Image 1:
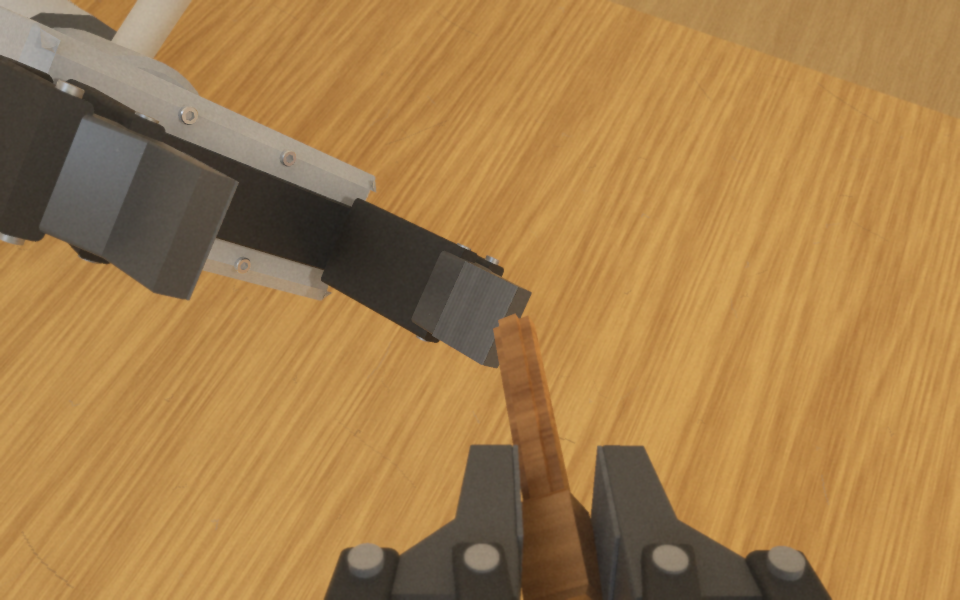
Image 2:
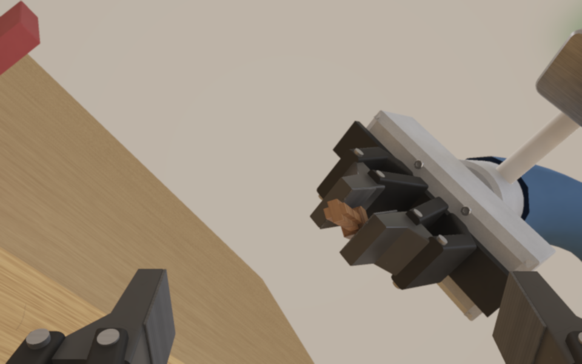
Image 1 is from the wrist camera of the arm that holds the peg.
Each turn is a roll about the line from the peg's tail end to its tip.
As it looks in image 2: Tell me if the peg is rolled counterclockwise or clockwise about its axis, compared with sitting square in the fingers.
clockwise
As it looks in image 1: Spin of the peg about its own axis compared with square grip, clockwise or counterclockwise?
counterclockwise
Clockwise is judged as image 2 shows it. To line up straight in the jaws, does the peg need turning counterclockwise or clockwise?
counterclockwise
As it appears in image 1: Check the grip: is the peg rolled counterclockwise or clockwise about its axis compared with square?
counterclockwise
